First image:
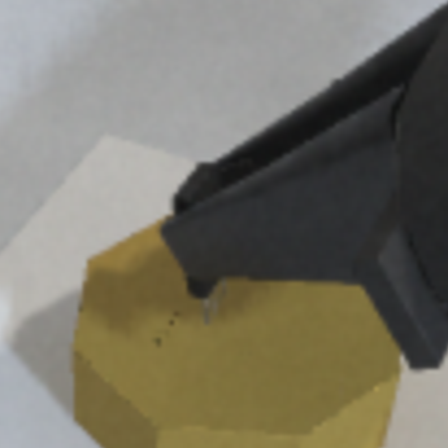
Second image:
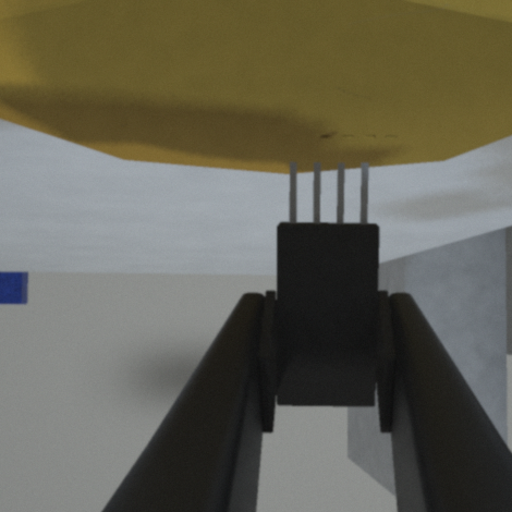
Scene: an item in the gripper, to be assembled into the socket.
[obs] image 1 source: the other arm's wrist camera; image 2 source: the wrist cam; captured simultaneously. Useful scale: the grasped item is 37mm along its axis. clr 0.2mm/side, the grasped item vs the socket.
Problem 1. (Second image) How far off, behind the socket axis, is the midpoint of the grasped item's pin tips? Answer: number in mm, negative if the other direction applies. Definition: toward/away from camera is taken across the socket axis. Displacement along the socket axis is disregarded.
-10.6
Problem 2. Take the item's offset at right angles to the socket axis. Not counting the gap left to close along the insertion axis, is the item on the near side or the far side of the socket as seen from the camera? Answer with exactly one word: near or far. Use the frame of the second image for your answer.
near
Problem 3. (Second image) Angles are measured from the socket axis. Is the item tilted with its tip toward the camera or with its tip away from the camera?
It's tilted 12° with its tip toward the camera.
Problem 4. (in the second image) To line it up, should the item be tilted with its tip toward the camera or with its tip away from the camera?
Tilt it 12° with its tip away from the camera.
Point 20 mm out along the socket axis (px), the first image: [169, 266]
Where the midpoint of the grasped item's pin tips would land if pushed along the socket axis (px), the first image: [215, 328]
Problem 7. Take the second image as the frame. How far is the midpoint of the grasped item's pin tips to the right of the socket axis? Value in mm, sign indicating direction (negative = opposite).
-4.5
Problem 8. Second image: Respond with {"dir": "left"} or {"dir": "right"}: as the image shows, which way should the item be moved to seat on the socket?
{"dir": "right"}
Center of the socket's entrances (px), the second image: [358, 136]
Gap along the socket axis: 6.6 mm
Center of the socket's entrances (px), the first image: [167, 327]
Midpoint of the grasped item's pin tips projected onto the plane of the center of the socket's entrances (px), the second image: [329, 118]
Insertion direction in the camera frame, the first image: [0.06, 0.68, 0.73]
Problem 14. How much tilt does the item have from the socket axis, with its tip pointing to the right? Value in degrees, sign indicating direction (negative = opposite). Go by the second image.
1
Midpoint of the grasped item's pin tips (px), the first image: [216, 309]
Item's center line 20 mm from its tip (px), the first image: [204, 241]
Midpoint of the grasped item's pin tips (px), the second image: [329, 162]
